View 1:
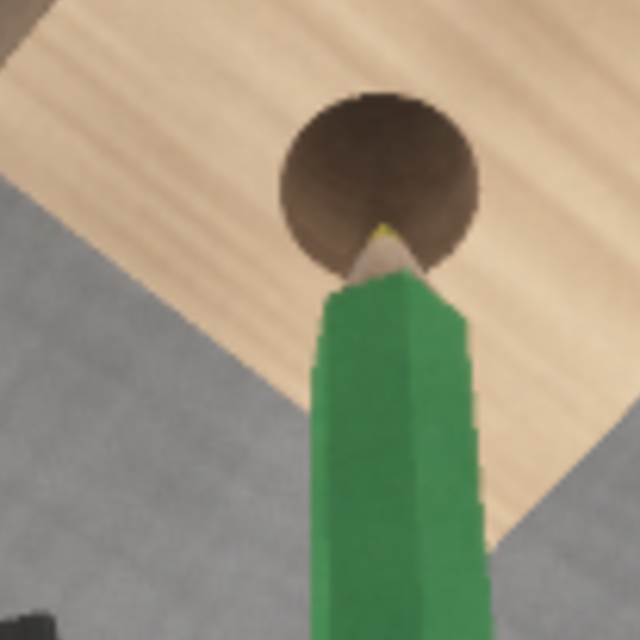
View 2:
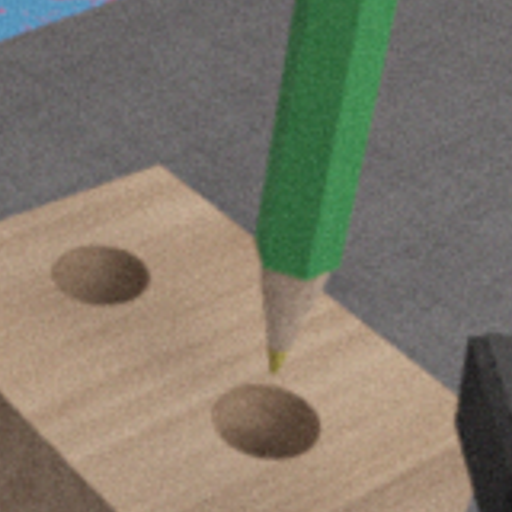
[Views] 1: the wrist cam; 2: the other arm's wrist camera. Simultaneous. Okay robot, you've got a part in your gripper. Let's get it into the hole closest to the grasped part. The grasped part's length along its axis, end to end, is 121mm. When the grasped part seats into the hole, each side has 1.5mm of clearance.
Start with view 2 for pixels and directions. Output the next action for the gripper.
It's lined up and straight, so push it straight in.
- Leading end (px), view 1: (384, 232)
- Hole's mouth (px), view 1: (379, 189)
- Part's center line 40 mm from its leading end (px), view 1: (397, 560)
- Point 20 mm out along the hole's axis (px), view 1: (384, 331)
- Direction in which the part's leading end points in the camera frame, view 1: [0.01, -0.58, 0.82]
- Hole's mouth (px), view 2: (266, 420)
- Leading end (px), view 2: (273, 371)
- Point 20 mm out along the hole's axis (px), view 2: (294, 271)
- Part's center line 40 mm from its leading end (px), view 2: (339, 28)
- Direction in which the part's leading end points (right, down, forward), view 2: [-0.07, 0.79, 0.61]
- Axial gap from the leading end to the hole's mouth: 6.8 mm
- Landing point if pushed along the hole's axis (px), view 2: (264, 419)
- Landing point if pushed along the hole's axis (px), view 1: (382, 187)
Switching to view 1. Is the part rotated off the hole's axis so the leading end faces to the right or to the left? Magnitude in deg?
0 degrees
